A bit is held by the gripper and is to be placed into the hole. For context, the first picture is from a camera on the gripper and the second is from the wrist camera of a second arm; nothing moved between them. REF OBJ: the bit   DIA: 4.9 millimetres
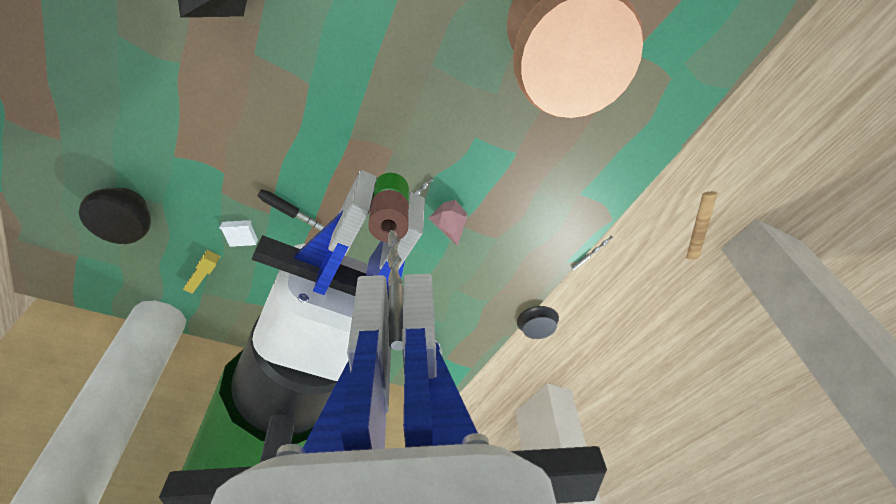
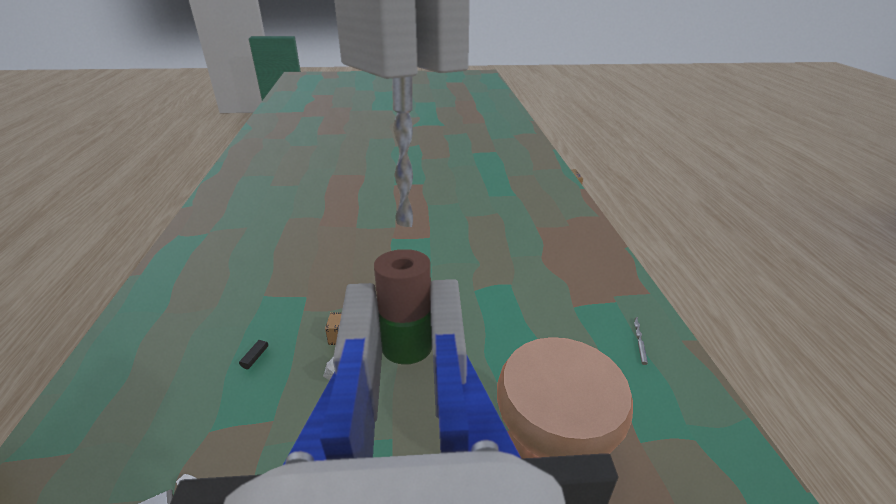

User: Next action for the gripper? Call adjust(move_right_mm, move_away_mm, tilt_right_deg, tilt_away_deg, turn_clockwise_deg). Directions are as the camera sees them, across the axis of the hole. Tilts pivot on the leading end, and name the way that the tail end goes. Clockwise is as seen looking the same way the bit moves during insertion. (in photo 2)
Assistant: adjust(-1.3, -3.7, -2, -2, 0)
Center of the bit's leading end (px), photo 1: (394, 234)
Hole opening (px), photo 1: (388, 226)
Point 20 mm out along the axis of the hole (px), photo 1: (386, 256)
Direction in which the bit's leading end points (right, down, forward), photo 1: [-0.11, -0.58, 0.80]
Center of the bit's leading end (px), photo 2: (404, 224)
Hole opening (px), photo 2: (402, 263)
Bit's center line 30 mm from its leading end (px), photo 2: (402, 116)
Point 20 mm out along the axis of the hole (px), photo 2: (398, 198)
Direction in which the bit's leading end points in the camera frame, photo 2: [-0.03, 0.88, 0.47]
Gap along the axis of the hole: 10.3 mm
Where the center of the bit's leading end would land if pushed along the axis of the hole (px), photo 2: (406, 256)
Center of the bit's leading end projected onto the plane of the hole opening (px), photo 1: (394, 220)
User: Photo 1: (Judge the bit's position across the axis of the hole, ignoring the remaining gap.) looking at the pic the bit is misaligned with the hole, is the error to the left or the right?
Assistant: to the right
